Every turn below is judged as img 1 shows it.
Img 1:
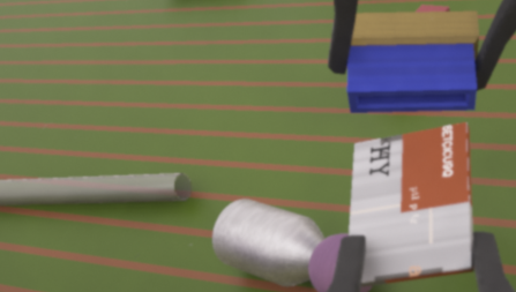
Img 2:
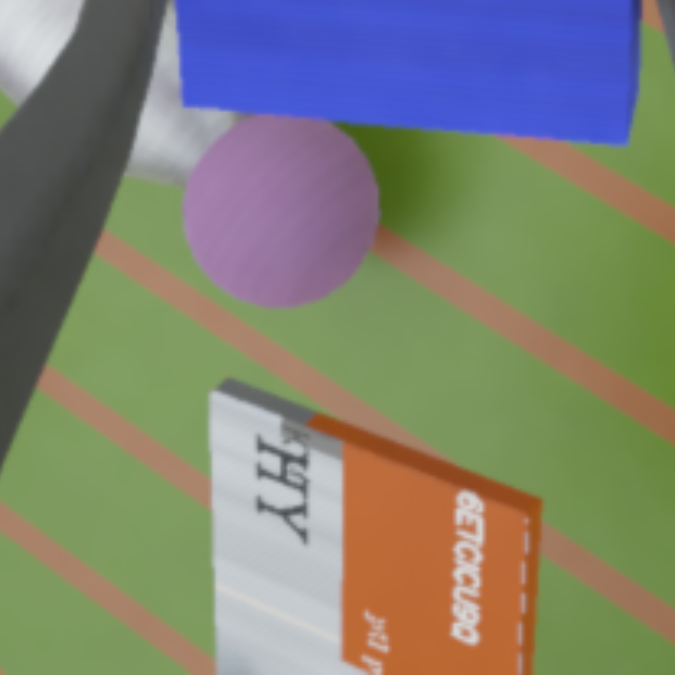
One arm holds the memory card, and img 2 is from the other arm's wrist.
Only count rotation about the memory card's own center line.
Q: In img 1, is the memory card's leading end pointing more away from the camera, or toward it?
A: away
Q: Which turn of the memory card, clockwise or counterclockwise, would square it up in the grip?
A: clockwise
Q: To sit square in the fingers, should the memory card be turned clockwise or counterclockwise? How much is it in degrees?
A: clockwise, 18 deg
